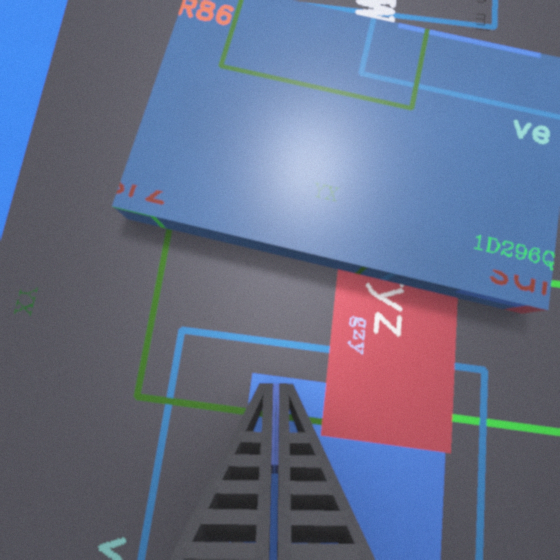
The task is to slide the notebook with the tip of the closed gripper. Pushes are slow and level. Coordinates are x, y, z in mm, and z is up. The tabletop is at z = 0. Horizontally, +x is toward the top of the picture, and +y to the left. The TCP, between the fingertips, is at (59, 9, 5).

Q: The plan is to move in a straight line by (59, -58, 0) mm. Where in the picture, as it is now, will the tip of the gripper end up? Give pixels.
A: (446, 208)

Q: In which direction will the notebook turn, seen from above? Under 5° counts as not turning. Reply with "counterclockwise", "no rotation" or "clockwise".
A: counterclockwise

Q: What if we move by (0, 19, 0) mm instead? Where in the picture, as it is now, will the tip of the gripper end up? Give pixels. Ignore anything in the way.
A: (214, 388)
